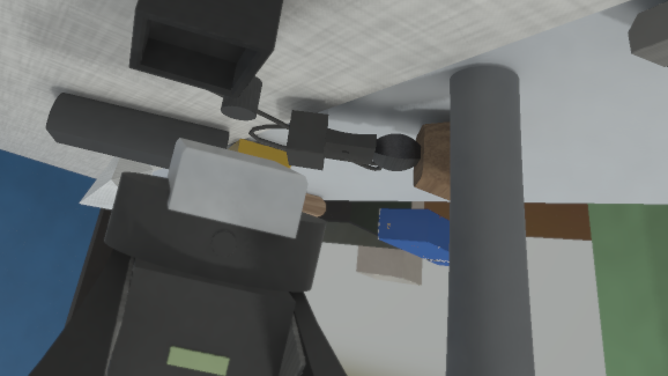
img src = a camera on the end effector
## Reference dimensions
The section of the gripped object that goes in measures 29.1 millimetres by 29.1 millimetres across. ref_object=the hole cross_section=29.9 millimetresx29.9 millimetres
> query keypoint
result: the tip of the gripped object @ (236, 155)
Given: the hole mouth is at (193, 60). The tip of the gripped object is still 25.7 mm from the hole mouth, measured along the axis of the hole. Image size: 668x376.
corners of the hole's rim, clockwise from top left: (146, 20), (257, 53), (230, 93), (139, 67)
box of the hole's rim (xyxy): [139, 20, 257, 93]
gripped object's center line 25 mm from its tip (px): (212, 253)
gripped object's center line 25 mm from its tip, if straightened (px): (215, 257)
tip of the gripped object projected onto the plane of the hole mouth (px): (254, 65)
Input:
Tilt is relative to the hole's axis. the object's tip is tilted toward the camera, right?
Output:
yes
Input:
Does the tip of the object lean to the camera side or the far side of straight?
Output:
It leans to the camera side, by 20°.
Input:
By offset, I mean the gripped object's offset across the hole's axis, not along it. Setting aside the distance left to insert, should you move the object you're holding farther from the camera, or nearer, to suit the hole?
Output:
Farther
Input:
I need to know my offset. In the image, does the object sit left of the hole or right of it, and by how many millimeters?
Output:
Right of it, 16.9 mm
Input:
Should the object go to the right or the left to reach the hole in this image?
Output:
The left
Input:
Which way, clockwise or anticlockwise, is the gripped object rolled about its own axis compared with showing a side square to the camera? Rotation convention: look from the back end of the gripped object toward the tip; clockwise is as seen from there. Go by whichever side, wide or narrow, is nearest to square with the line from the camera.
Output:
clockwise
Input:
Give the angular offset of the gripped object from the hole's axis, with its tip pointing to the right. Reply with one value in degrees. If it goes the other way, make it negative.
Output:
1
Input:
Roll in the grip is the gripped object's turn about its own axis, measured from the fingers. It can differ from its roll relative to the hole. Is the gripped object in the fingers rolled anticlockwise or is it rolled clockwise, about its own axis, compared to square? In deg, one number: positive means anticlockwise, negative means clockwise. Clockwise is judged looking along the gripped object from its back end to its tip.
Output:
0
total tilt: 20°
